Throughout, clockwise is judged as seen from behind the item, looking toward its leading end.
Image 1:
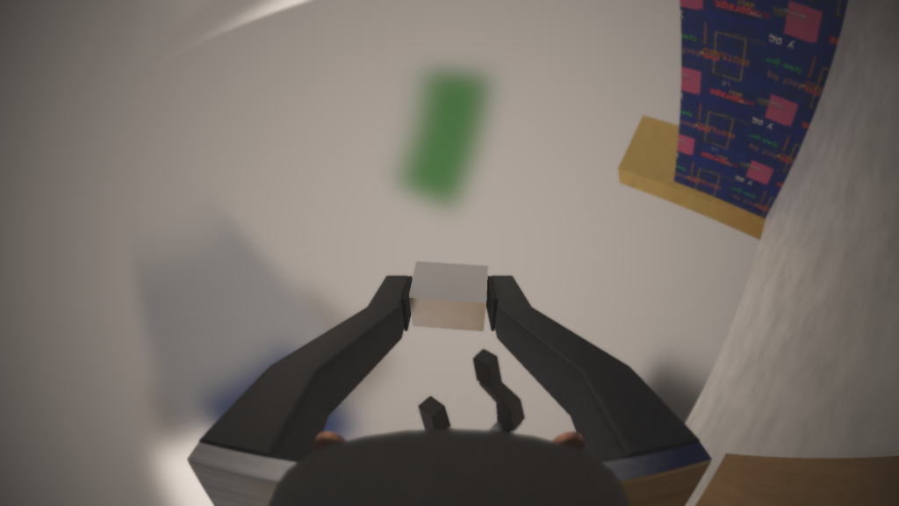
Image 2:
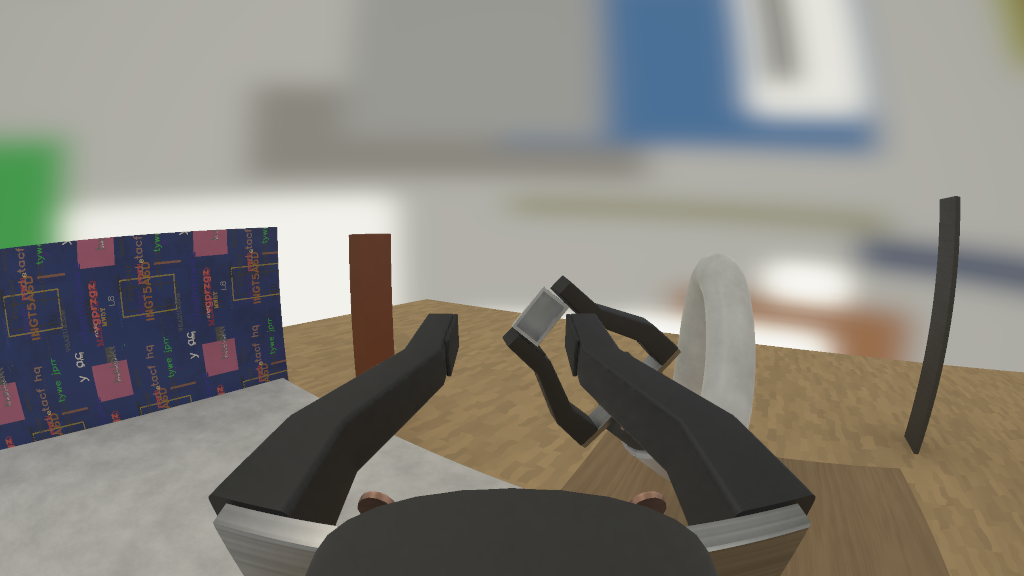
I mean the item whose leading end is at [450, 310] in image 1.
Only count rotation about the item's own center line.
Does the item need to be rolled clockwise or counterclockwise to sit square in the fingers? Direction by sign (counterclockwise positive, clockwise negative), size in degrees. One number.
+5.7
